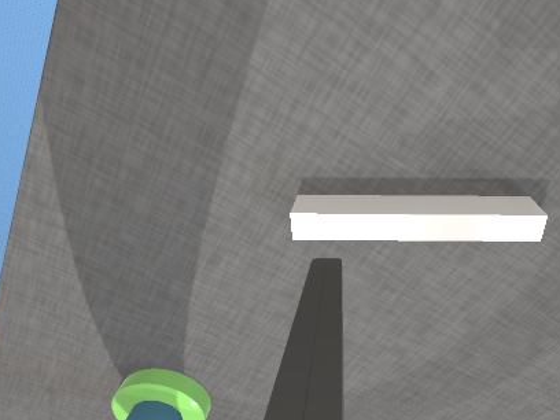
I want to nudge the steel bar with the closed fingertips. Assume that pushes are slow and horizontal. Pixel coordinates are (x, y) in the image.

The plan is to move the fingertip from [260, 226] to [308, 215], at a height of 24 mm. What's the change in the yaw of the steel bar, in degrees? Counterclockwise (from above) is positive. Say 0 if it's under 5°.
0
